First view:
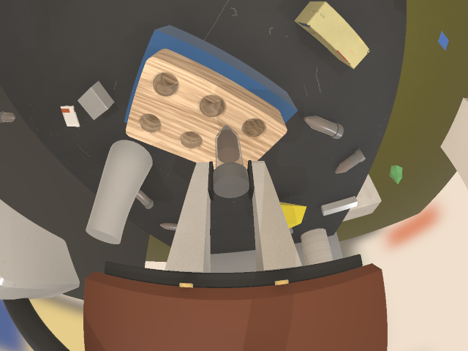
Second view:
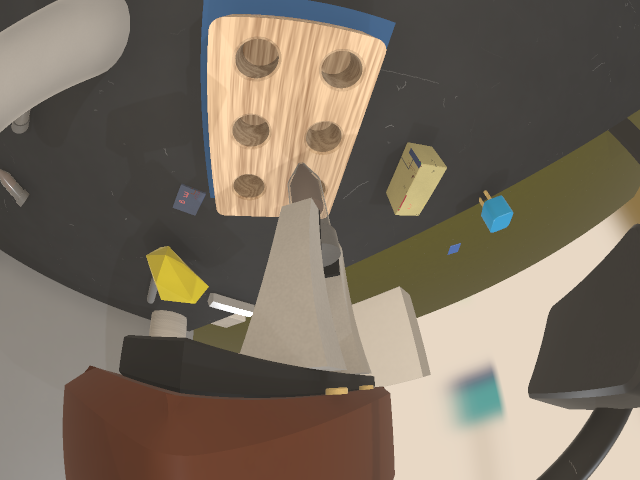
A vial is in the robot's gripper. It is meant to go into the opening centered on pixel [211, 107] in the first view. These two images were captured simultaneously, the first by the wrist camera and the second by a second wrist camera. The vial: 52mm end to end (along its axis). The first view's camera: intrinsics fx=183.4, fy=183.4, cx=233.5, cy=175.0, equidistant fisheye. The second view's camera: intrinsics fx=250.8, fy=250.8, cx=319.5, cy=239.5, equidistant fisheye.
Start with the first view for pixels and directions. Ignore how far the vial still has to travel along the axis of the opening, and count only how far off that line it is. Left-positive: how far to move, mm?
10.3 mm

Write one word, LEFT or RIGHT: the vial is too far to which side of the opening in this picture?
RIGHT

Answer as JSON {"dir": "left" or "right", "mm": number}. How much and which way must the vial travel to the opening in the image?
{"dir": "left", "mm": 10.3}

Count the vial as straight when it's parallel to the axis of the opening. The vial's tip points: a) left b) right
a

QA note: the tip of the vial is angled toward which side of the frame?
Left

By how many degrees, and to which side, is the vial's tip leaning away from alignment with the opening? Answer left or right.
3 degrees, left

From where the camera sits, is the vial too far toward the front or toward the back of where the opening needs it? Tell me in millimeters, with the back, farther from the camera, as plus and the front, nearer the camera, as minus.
+14.7 mm

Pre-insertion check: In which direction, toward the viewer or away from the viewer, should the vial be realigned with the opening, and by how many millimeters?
Toward the viewer, 14.7 mm
